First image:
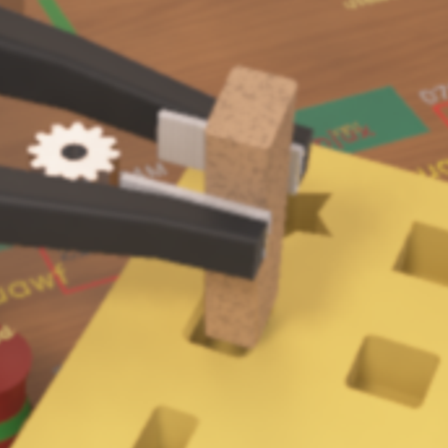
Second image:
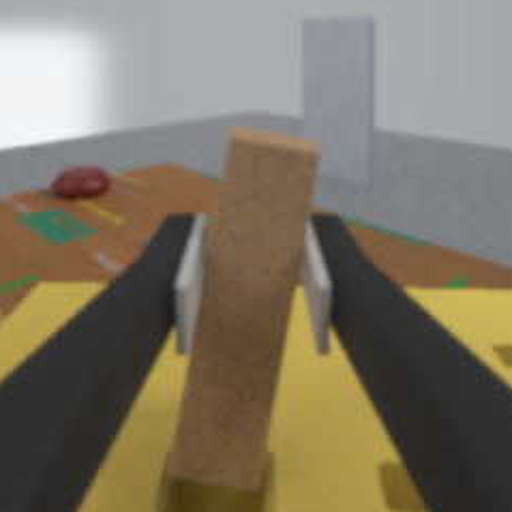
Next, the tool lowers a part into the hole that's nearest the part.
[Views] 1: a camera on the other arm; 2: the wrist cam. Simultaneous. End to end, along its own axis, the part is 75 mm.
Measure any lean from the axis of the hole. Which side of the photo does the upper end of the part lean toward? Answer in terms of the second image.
The right.

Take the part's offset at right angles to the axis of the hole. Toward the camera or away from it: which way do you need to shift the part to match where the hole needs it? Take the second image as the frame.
Toward
